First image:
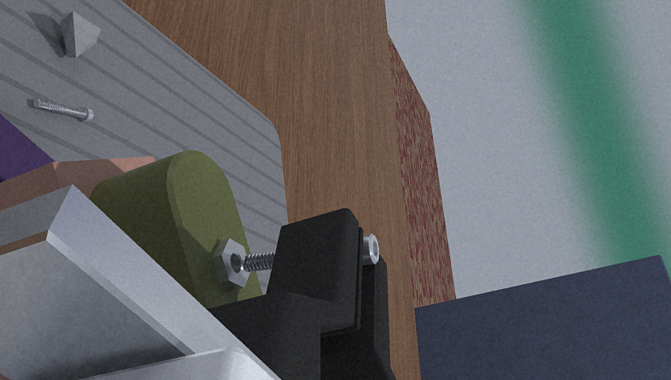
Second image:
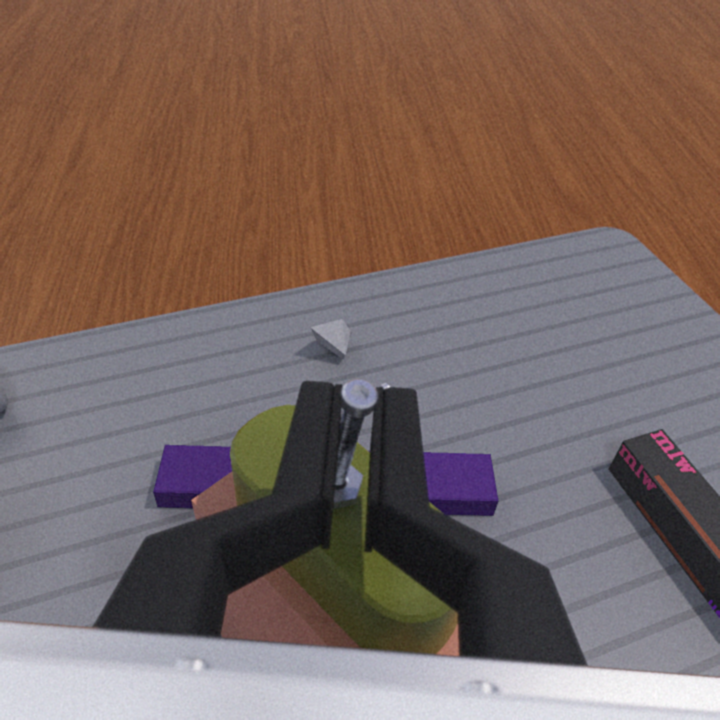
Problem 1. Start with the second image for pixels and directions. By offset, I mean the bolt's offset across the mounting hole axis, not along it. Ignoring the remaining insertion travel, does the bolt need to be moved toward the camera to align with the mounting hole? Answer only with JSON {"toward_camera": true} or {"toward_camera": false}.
{"toward_camera": false}
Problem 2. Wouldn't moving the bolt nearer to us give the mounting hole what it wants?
No
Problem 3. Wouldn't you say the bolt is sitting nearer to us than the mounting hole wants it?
Yes
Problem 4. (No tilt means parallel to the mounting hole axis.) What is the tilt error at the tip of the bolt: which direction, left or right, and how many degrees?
Left, 6.5°
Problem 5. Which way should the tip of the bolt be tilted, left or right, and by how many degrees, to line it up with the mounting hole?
Right, 6.5 degrees
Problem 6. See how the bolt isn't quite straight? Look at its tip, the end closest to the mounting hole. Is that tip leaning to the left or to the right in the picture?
Left
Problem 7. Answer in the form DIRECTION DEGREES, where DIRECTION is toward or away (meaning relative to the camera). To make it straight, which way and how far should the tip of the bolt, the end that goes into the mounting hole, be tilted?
toward 4.6
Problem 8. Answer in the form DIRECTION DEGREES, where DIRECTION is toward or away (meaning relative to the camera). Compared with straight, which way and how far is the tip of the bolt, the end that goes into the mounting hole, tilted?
away 4.6
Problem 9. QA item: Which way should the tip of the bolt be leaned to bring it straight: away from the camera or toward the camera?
The tip should be leaned 4.6° toward the camera.
